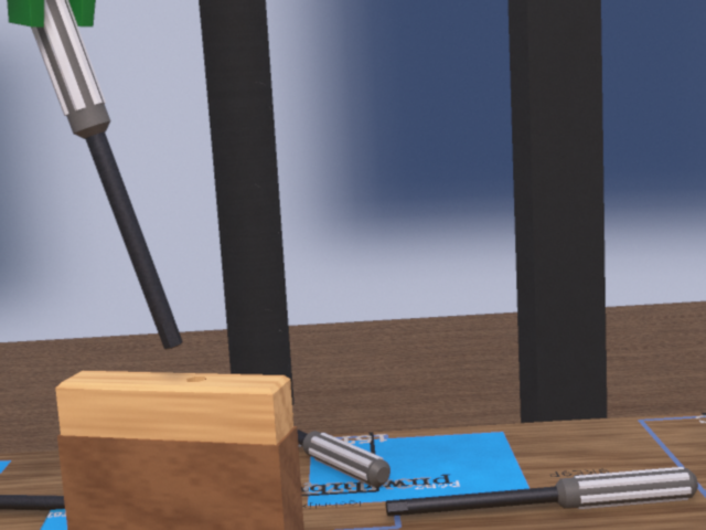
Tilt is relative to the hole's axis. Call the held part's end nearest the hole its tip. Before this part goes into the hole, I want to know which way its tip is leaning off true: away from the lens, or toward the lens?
Toward the lens

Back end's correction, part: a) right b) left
a

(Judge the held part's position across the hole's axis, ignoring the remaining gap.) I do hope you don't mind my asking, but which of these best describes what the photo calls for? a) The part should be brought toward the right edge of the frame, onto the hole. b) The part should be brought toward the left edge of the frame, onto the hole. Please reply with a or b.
a

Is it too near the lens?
Yes

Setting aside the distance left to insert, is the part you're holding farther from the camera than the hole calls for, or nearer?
Nearer
